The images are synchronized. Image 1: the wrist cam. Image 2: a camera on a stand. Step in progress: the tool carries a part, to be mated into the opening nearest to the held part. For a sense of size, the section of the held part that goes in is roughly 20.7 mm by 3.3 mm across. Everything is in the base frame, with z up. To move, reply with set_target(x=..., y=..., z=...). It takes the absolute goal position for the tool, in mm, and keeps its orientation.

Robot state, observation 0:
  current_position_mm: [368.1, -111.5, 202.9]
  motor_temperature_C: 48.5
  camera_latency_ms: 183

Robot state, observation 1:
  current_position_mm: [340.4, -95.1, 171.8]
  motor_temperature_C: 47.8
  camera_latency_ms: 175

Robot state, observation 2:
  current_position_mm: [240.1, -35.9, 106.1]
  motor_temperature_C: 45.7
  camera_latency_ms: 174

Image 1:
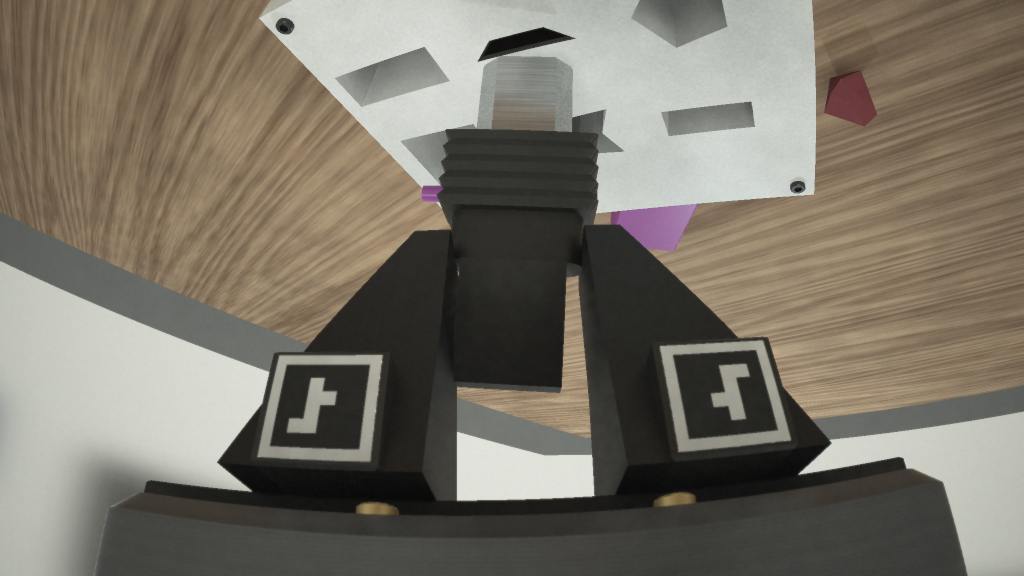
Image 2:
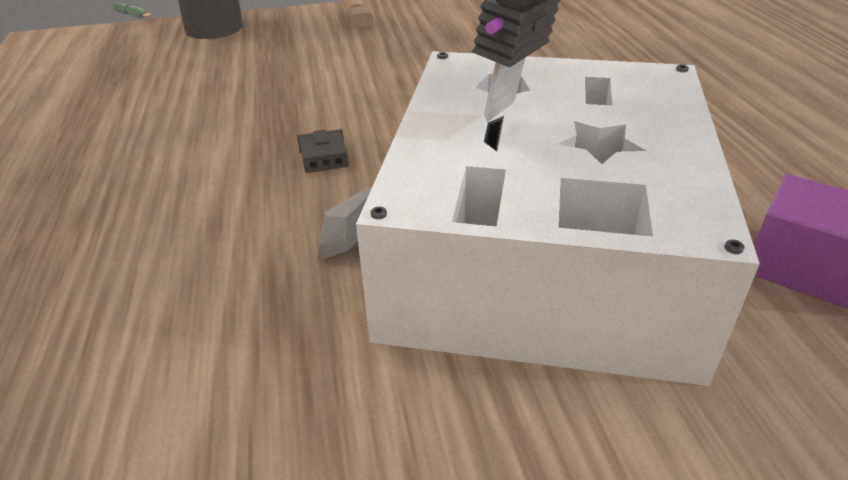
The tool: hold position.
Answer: set_target(x=240.1, y=-35.9, z=106.1)
